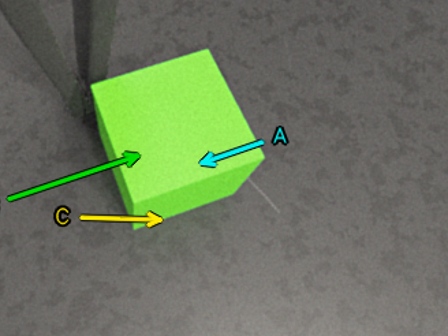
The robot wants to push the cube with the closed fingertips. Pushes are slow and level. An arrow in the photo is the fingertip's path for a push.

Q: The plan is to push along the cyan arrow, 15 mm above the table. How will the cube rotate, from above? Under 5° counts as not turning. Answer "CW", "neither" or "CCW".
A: CW
